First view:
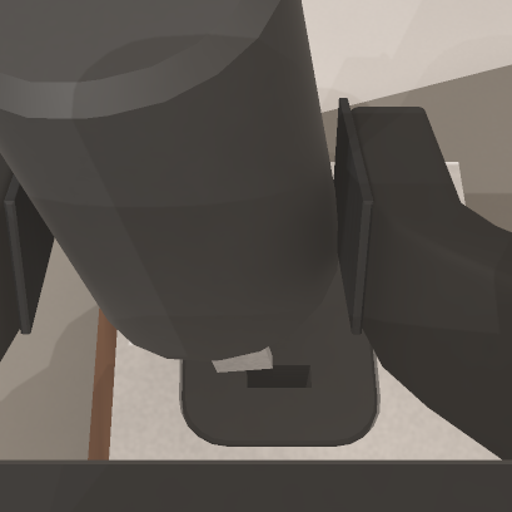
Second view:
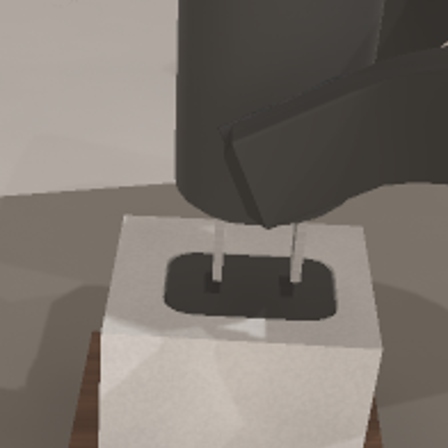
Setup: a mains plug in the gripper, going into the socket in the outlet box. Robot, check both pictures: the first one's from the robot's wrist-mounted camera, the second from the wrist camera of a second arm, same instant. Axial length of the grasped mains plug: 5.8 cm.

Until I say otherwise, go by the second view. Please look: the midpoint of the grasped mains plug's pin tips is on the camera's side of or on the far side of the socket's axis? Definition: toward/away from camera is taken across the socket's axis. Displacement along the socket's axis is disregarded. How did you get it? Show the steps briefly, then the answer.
The second view: tip at [255, 271], socket at [249, 284]
The first view: tip at [244, 314], socket at [277, 325]
Let g be the gap along the axis, d the offset away from the second view's camera, and s the offset to the right in the second view
s ≈ 0.7 mm
In the second view it looks 2.2 mm out along the axis: 0.89 g + 0.46 d = 2.2
In the first view it looks -3.9 mm across the axis (right is positive): 1.0 d + 0.09 s = -3.9
Solving: g = 4.5 mm, d = -4.0 mm
=> camera's side

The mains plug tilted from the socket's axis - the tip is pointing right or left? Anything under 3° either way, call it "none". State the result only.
none

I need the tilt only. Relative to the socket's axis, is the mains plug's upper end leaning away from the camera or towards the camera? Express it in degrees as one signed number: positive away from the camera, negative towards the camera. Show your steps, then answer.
If it were straight, the mains plug would be seen about 63° from end-on
It's seen about 52° from end-on
Its upper end leans 63 - 52 = 11° towards the camera, so its tip points away from the camera
=> -11

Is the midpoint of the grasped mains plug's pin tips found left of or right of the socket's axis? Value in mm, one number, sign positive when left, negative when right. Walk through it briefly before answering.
Tip at [255, 271], socket at [249, 284]
Gap along the axis ≈ 4.6 mm
Pushed straight in, it lands at [253, 295]
Its miss has a component of 4.4 px right
Scale that way ≈ 5.96 px/mm
Offset = 4.4 / 5.96 = 0.7 mm
=> -0.7
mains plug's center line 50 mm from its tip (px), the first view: [134, 27]
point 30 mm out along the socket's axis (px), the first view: [292, 198]
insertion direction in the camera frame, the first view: [0.00, 0.57, 0.82]
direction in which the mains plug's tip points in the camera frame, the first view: [0.19, 0.58, 0.79]
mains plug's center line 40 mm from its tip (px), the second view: [276, 39]
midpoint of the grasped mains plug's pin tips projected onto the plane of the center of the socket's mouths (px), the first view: [243, 330]

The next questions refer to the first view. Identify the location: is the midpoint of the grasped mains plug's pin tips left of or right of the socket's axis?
left

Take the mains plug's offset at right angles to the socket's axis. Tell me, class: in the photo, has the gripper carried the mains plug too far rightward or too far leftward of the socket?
It has carried it too far leftward.
